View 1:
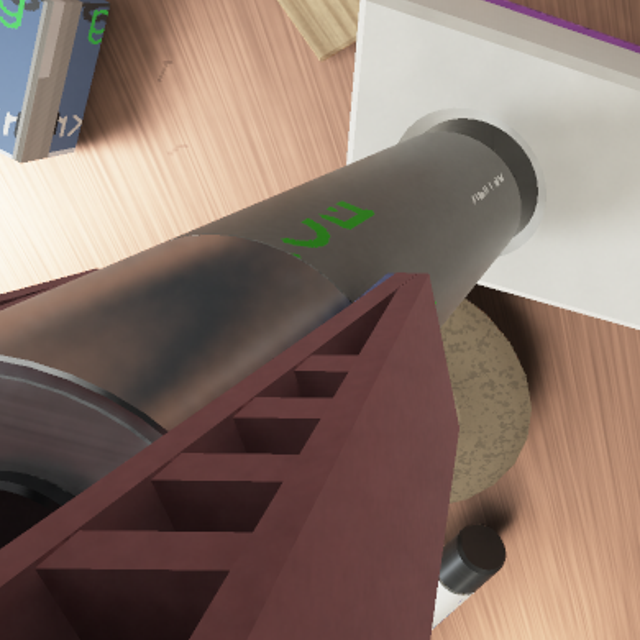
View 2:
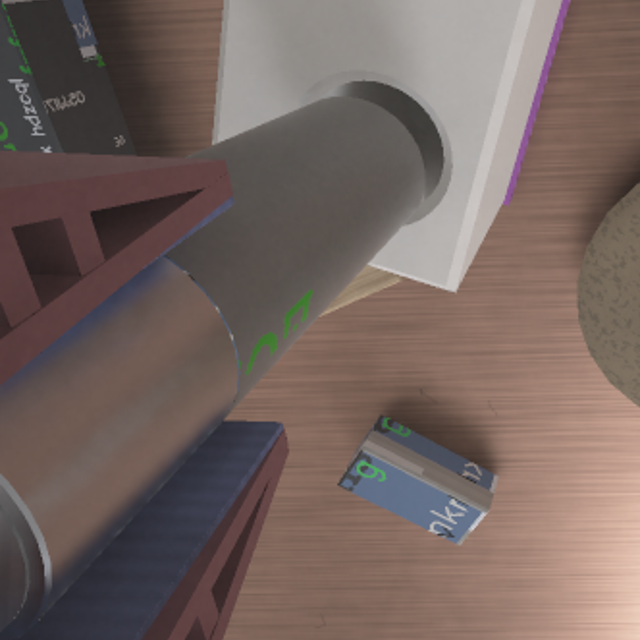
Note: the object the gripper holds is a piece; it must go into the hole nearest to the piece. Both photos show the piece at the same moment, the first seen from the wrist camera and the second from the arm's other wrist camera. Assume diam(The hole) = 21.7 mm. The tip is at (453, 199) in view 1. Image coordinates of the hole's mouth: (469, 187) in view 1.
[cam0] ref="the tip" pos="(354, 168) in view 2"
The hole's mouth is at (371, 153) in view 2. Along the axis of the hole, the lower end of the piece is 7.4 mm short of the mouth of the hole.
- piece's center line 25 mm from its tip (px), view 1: (383, 252)
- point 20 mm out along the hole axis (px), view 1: (418, 221)
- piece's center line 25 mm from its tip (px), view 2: (268, 229)
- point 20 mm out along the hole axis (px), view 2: (316, 198)
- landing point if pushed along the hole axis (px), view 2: (373, 153)
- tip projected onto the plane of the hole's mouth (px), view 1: (470, 188)
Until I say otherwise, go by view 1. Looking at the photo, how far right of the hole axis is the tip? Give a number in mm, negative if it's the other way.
0.0
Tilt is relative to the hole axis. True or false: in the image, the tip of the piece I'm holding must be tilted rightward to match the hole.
True
